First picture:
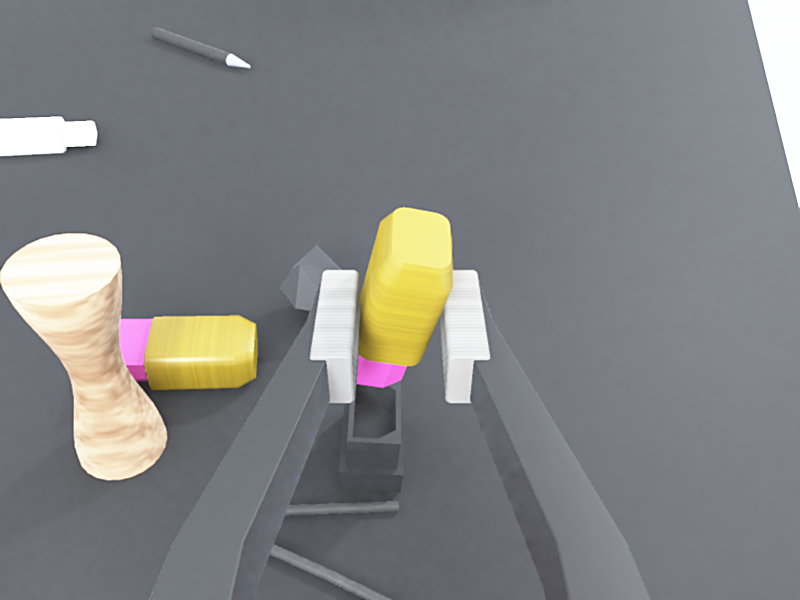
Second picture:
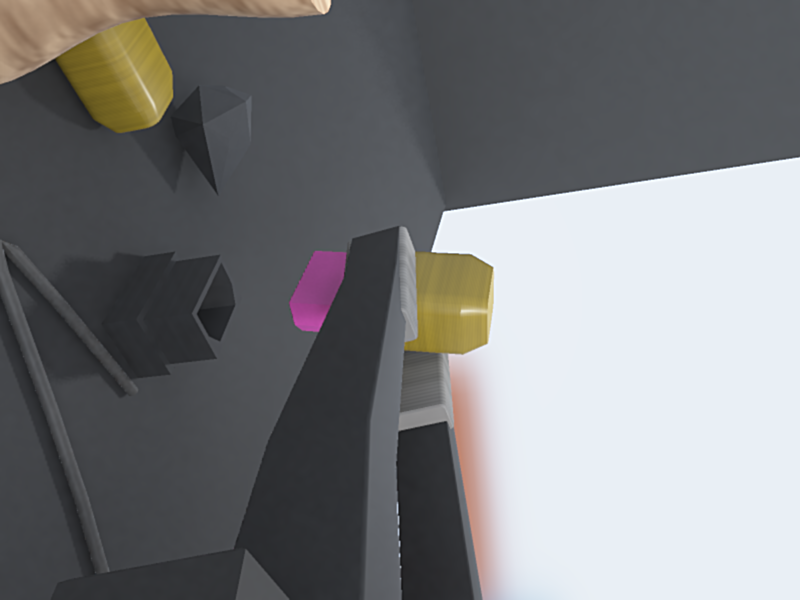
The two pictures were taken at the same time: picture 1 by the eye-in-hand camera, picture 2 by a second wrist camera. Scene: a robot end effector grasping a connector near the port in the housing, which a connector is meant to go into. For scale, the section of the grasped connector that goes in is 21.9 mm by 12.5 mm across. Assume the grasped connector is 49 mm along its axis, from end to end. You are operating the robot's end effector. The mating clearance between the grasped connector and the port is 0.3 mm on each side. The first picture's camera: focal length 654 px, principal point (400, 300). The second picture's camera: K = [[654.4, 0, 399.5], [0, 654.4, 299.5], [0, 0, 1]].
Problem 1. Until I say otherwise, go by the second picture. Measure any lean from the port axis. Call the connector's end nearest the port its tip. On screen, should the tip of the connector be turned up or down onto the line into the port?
down
